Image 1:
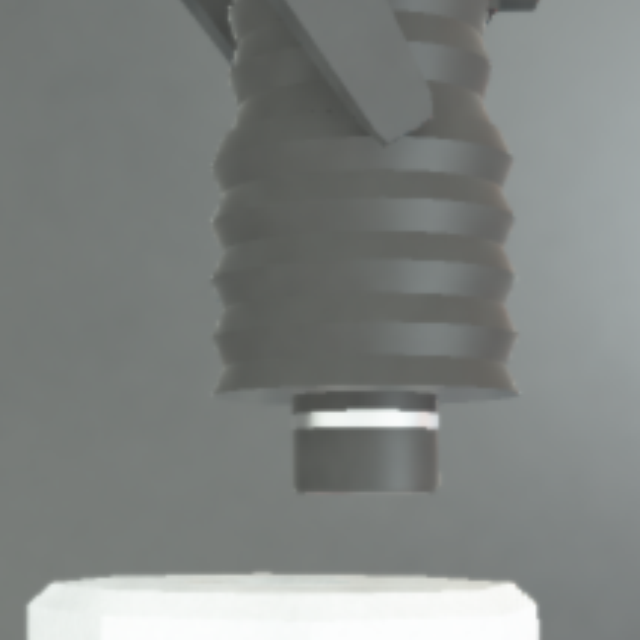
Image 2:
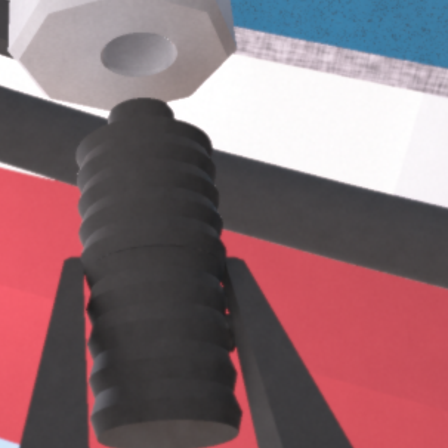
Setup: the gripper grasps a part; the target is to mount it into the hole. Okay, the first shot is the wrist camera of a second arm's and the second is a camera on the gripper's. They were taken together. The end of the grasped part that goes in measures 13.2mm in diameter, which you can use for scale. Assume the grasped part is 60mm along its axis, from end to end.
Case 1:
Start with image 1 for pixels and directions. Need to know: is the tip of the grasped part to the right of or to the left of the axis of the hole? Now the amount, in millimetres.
8.9 mm right
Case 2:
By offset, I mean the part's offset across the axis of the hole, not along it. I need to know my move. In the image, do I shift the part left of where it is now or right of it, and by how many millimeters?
Left of it, 8.9 mm
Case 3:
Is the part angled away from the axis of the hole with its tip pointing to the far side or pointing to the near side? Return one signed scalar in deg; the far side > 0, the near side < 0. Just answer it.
-1
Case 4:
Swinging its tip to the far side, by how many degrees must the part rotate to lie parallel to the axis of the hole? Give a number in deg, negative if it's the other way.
+1
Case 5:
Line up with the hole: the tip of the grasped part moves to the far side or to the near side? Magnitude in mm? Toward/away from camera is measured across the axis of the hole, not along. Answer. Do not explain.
1.6 mm to the near side
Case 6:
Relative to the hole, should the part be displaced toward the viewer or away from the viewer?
Toward the viewer
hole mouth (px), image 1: [267, 581]
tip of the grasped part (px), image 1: [365, 493]
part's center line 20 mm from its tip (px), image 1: [362, 273]
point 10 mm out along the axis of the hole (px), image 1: [266, 469]
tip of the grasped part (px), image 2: [140, 114]
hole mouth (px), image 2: [138, 55]
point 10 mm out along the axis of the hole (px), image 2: [141, 99]
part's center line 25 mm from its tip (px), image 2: [150, 233]
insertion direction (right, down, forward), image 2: [-0.01, -0.82, 0.57]
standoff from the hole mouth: 7.9 mm
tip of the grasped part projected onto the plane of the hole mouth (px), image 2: [138, 81]
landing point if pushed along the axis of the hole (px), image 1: [366, 581]
